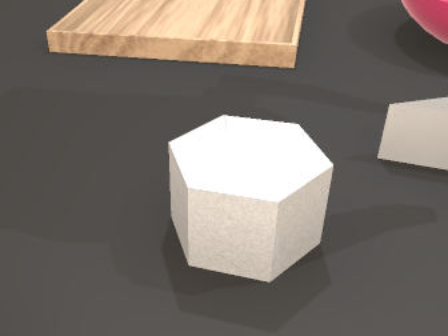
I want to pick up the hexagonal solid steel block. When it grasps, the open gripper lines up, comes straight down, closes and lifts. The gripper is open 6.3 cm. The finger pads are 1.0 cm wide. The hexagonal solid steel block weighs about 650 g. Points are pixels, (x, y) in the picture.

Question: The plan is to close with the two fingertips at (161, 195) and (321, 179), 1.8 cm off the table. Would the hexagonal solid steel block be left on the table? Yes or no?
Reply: No
